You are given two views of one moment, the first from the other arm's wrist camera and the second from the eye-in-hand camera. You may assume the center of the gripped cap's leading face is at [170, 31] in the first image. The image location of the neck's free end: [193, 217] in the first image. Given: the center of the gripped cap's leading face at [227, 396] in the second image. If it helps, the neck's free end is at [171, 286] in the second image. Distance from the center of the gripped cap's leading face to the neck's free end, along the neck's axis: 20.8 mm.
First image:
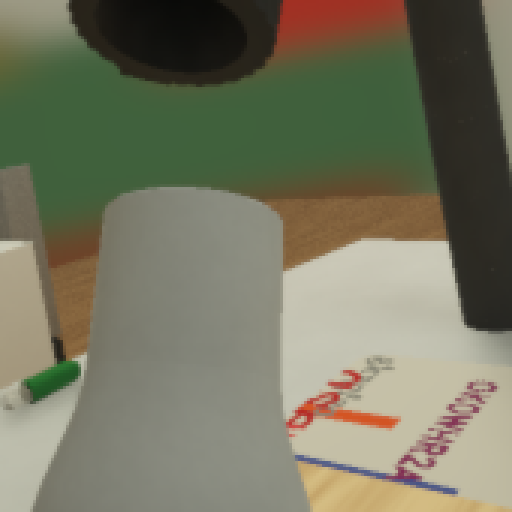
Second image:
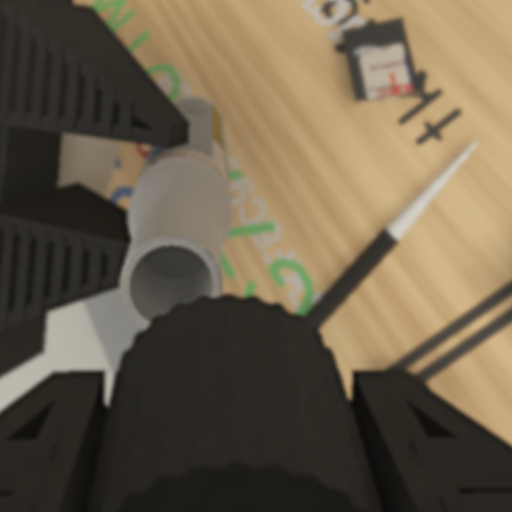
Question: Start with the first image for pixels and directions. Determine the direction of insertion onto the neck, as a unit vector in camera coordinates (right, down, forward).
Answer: [-0.09, 0.89, -0.44]
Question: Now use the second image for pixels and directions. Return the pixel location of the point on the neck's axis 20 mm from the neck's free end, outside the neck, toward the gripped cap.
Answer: [153, 417]
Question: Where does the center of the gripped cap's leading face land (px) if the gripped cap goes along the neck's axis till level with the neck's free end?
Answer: [221, 266]
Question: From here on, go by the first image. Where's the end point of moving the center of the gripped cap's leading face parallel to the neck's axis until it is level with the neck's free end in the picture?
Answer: [151, 238]
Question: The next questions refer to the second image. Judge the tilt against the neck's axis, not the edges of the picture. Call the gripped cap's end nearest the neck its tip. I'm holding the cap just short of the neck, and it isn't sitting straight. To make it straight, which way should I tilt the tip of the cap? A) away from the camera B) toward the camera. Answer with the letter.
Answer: A
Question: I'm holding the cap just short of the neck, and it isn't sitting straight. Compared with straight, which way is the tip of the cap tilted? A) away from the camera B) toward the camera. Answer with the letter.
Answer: B
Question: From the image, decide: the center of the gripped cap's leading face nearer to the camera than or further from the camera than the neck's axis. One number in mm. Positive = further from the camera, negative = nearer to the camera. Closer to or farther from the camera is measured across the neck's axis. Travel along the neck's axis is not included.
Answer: -2.9
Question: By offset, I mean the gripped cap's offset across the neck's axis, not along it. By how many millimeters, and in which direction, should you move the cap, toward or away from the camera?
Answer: 2.9 mm away from the camera
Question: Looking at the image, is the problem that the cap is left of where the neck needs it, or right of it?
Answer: It's right of it.
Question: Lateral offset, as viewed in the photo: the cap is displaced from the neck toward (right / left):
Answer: Right
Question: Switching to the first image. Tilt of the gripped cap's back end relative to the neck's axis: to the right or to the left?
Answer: Right
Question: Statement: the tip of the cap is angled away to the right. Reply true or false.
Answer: false
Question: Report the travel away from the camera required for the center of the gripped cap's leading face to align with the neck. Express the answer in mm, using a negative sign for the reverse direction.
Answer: -6.4
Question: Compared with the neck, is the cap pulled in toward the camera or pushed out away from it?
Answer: Pushed out
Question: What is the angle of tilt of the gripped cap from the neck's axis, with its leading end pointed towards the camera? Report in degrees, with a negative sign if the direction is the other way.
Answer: 0.6
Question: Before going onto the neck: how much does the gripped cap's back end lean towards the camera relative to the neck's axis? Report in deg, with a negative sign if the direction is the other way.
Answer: -0.6
